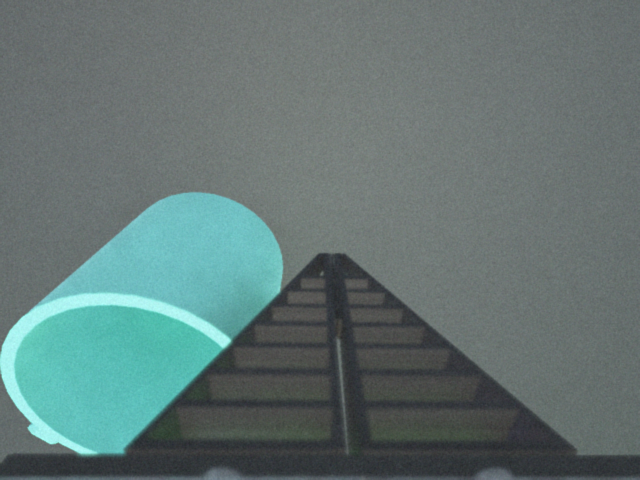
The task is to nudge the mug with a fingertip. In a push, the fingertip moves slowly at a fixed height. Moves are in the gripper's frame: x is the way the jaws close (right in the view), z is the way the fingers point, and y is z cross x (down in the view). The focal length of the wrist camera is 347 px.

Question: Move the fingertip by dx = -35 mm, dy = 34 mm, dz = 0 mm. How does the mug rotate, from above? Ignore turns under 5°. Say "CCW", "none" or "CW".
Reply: CW

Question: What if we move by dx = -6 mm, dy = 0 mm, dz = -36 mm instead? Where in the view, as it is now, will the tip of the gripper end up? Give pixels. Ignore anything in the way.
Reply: (311, 340)

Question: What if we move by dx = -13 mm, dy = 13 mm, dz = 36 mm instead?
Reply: (295, 245)
